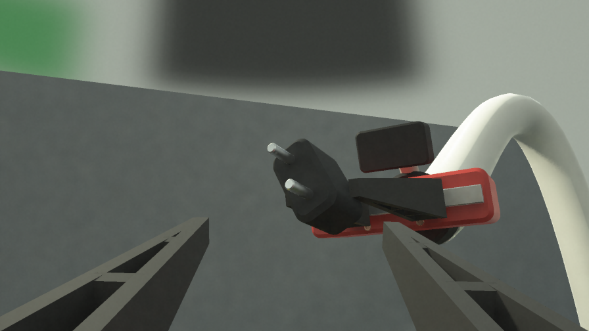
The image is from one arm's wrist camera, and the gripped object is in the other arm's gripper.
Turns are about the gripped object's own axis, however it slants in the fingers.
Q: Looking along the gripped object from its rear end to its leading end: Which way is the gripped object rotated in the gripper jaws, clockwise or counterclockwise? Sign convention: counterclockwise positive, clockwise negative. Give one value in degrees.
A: -28
